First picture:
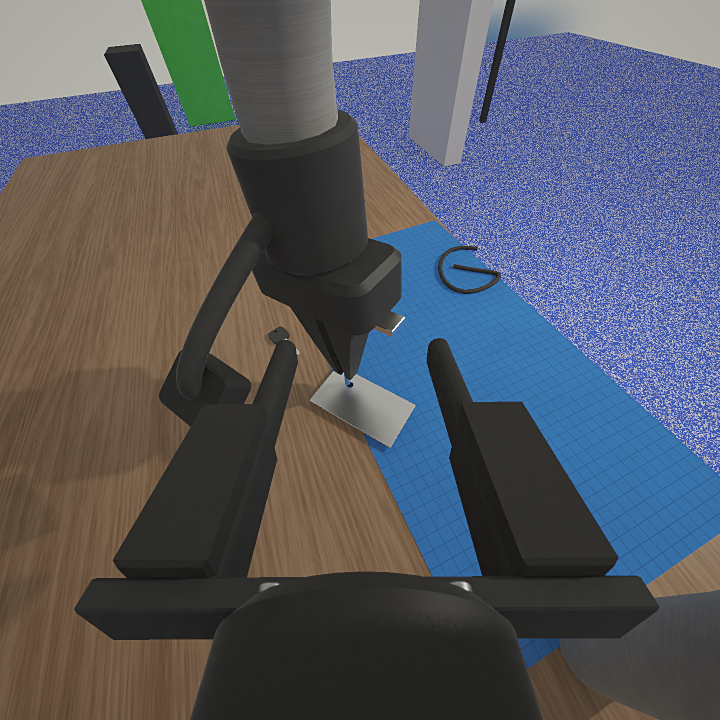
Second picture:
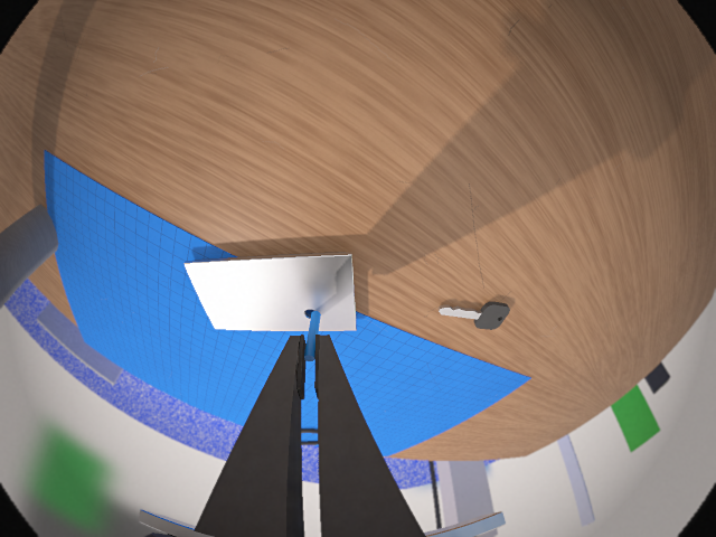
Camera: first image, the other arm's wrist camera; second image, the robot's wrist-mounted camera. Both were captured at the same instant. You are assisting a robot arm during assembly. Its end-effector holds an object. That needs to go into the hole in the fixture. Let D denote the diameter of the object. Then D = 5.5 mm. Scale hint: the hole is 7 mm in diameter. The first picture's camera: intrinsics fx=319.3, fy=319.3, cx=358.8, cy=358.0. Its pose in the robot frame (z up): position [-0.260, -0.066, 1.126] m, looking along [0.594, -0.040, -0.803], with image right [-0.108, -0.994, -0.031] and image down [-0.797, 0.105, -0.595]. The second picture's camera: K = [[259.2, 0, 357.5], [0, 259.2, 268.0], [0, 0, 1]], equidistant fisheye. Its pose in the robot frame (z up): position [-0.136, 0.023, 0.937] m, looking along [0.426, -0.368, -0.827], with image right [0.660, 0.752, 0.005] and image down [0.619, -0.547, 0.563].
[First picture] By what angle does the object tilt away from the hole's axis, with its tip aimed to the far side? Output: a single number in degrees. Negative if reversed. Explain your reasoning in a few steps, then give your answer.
Tip at x=347, y=383
10 mm back along its center line: x=347, y=378
If it were straight, that would be at x=347, y=378
The difference has a component of 0.0 px to the far side
At about 0.78 px/mm, that's 0.0 / 0.78 = 0.0 mm
Its rear end leans asin(0.0 / 10) = 0° that way
Answer: 0
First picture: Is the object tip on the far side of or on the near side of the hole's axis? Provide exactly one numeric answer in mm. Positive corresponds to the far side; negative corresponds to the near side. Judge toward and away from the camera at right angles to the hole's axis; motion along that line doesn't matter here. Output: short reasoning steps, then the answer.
The first picture: tip at x=347, y=383, hole at x=350, y=384
The second picture: tip at x=316, y=314, hole at x=310, y=314
Let g be the gap along the axis, d the offset away from the first picture's camera, and s the offset to the right in the first picture
s ≈ -2.5 mm
In the first picture it looks 2.0 mm out along the axis: 0.53 g + 0.85 d + 0.01 s = 2.0
In the second picture it looks 3.3 mm across the axis (right is positive): 0.83 d - 0.56 s = 3.3
Solving: g = 0.1 mm, d = 2.3 mm
Answer: +2.3
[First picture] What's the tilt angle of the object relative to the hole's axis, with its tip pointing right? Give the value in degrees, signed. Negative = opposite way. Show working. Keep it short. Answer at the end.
Tip at x=347, y=383
10 mm back along its center line: x=347, y=378
If it were straight, that would be at x=347, y=378
The difference has a component of 0.0 px left
At about 0.94 px/mm, that's 0.0 / 0.94 = 0.0 mm
Its rear end leans asin(0.0 / 10) = 0° that way
Answer: 0
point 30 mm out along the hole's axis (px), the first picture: x=348, y=368
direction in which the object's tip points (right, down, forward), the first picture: [0.03, 0.59, 0.80]
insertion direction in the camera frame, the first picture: [0.03, 0.59, 0.80]
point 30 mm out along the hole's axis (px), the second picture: x=303, y=355
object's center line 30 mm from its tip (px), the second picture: x=309, y=355
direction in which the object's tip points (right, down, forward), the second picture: [-0.01, -0.56, 0.83]
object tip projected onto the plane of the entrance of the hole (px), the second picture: x=316, y=314
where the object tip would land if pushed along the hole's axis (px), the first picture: x=347, y=383
